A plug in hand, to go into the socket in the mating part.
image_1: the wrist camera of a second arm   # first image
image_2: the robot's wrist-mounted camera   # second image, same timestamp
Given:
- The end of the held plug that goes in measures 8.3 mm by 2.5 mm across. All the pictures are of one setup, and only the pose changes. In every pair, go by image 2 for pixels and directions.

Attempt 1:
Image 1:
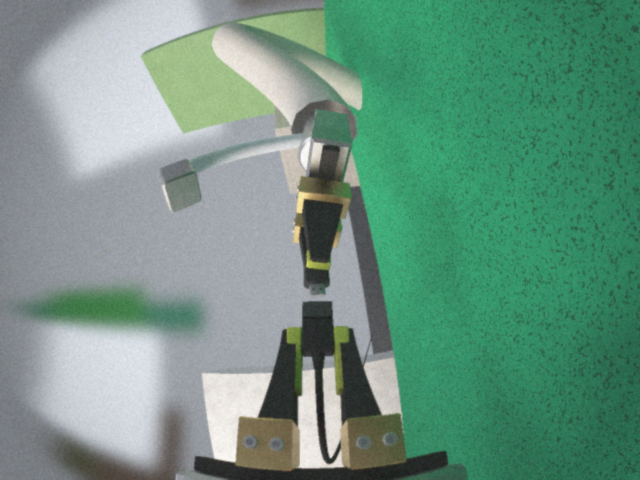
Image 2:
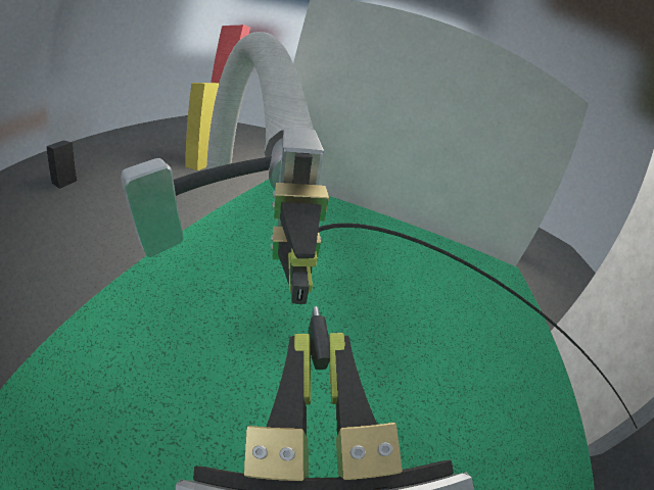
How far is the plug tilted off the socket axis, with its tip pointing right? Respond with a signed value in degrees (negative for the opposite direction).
0

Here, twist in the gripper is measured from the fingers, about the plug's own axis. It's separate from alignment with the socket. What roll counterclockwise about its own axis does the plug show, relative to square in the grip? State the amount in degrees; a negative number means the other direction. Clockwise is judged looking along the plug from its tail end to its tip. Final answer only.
-10

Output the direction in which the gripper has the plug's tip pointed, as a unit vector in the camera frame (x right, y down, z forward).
[-0.15, -0.60, 0.79]

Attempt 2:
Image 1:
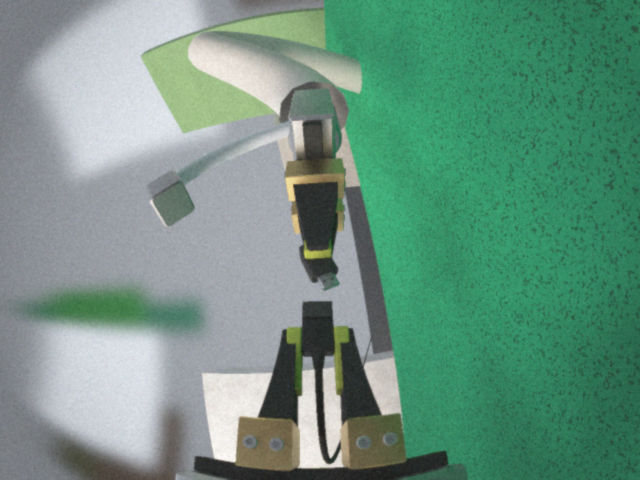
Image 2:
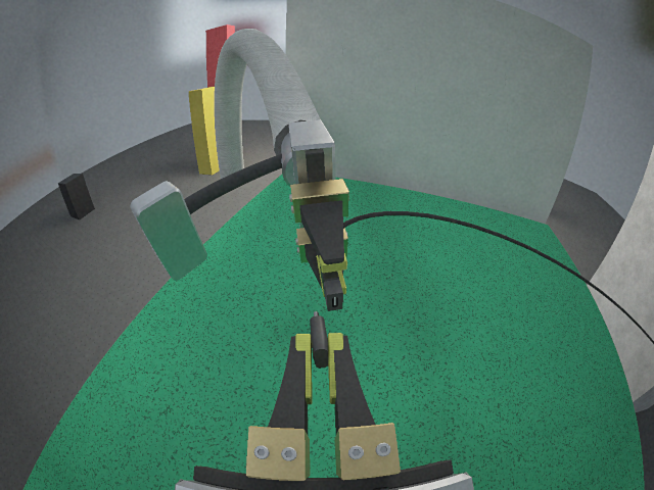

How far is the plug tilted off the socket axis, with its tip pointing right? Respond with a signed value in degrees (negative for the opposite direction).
+1

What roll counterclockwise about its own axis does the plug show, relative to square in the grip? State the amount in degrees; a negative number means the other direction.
+2

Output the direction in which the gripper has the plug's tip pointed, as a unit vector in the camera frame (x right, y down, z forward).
[-0.10, -0.34, 0.93]

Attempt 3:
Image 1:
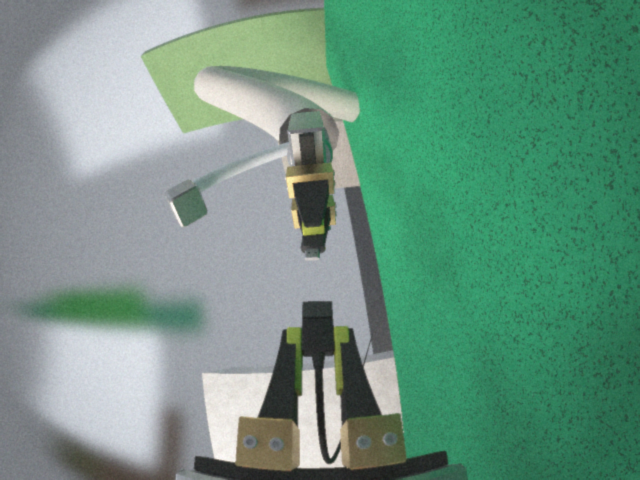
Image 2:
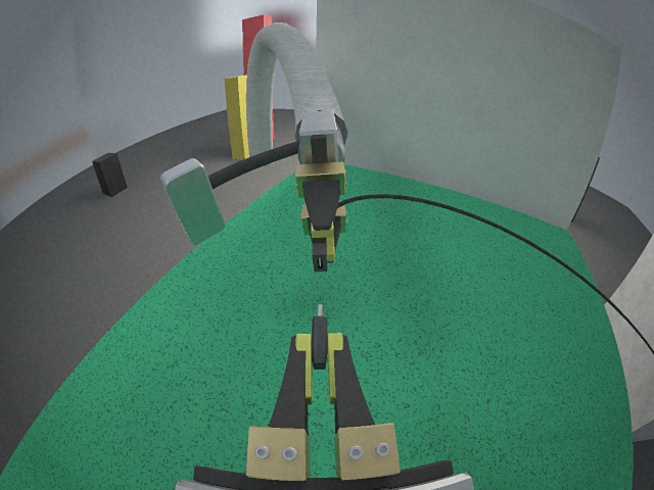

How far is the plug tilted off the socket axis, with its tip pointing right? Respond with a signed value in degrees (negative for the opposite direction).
+1

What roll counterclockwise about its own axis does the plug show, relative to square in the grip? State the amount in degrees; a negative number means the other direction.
0

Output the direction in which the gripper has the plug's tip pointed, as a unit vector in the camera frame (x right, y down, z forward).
[0.00, -0.74, 0.68]

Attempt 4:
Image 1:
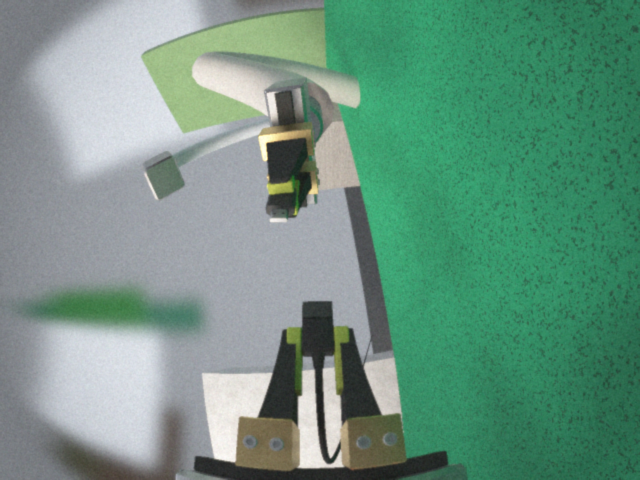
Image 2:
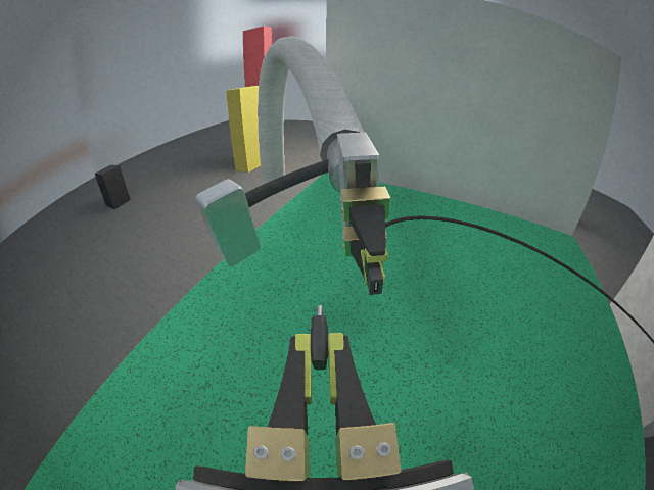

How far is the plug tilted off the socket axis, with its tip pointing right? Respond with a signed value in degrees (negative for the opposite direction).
+3

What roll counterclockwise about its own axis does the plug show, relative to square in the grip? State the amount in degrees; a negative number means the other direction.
+6

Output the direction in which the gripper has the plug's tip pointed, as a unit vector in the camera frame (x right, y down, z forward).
[0.01, -0.66, 0.75]

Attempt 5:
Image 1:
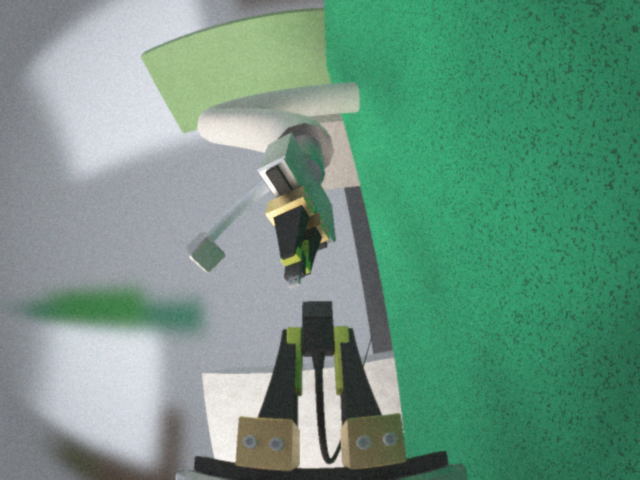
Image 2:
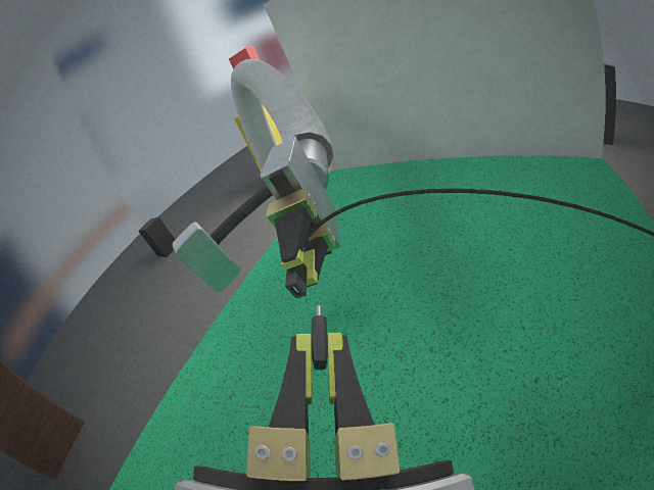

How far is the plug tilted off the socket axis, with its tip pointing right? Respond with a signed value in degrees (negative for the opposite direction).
0

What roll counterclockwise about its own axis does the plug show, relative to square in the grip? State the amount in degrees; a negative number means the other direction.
0

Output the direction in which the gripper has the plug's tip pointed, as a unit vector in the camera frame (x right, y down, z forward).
[-0.04, -0.66, 0.75]
